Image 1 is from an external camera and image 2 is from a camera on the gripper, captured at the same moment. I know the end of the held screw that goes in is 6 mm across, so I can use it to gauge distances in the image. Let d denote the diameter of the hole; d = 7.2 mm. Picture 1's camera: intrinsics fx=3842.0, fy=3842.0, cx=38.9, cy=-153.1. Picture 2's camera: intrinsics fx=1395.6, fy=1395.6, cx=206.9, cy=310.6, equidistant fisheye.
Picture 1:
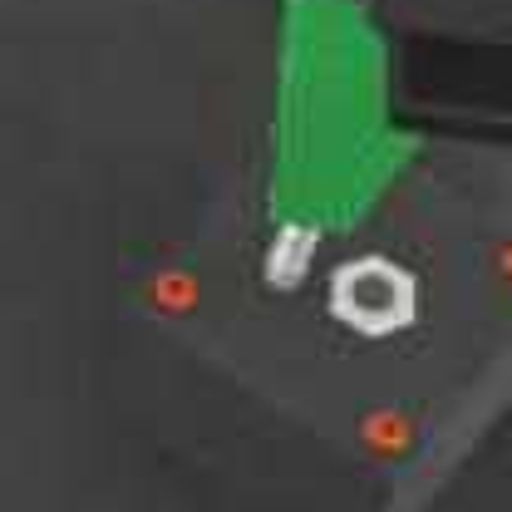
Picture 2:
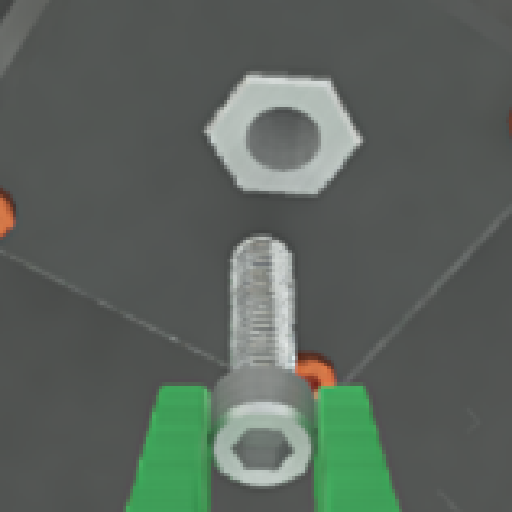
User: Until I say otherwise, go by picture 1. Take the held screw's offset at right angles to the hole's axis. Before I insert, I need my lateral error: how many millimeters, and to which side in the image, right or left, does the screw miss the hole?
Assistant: 14.2 mm, left
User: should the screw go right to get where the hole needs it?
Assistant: yes
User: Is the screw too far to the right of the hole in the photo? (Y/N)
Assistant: N
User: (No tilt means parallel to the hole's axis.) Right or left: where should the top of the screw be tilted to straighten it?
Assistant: left
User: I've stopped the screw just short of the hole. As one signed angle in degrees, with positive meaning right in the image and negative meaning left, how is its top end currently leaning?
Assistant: 4.4°
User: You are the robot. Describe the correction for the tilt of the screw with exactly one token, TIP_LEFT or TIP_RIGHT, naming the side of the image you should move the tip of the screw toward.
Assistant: TIP_RIGHT
